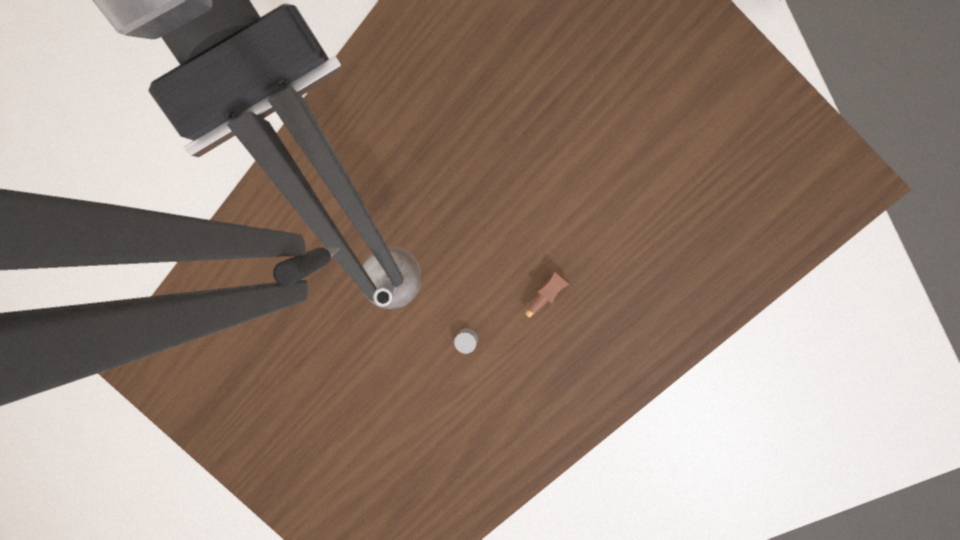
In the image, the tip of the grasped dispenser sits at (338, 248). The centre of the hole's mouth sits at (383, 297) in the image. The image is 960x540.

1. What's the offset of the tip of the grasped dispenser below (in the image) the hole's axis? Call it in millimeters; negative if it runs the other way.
-30

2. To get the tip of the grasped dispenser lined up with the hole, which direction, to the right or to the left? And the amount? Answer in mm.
Right, 19 mm

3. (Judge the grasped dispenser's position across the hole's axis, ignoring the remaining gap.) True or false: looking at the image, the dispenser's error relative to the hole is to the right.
False
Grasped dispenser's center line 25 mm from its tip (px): (328, 253)
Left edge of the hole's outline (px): (376, 297)
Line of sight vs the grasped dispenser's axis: 11°
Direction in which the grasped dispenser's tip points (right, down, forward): [-0.13, -0.13, 0.98]

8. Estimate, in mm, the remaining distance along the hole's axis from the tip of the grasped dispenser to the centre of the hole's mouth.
Unclear when looking along the axis: about 2 to 29 mm. A look from the side would help.
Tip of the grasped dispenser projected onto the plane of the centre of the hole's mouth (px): (346, 244)
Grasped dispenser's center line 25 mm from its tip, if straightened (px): (328, 253)
